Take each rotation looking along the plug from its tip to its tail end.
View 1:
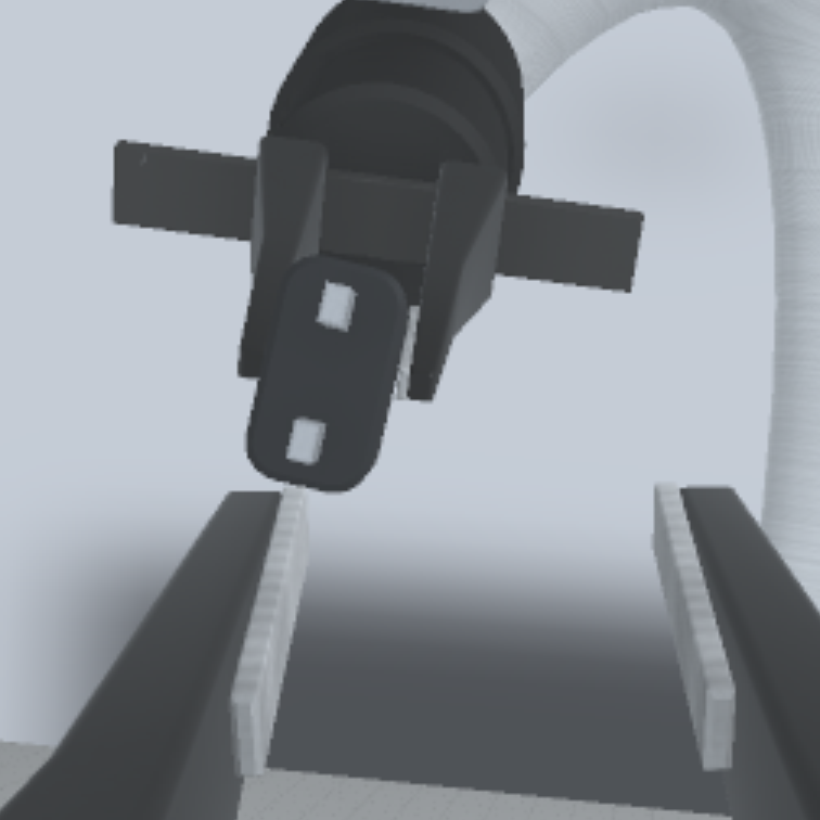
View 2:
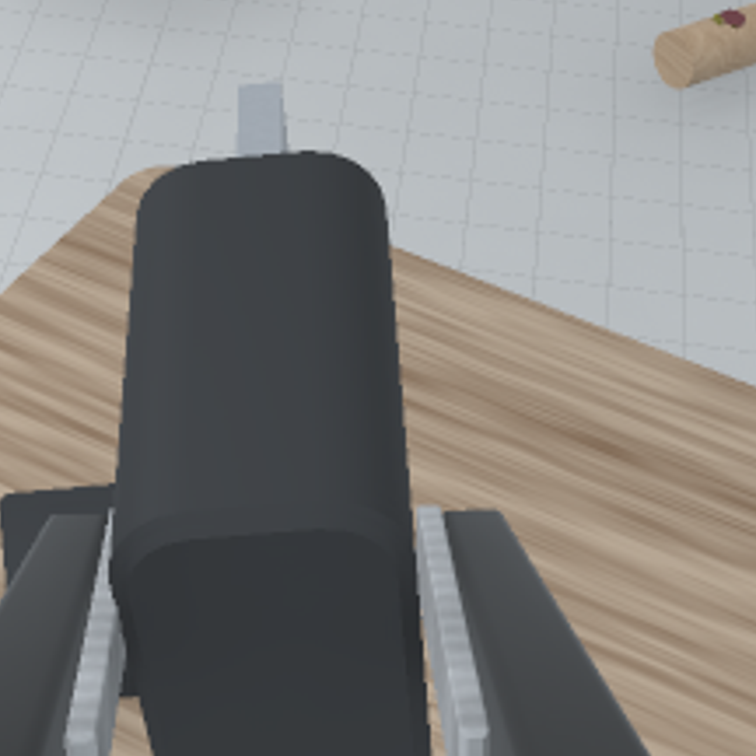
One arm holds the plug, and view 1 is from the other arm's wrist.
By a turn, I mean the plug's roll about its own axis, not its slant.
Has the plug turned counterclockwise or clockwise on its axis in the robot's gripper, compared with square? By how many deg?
6° clockwise
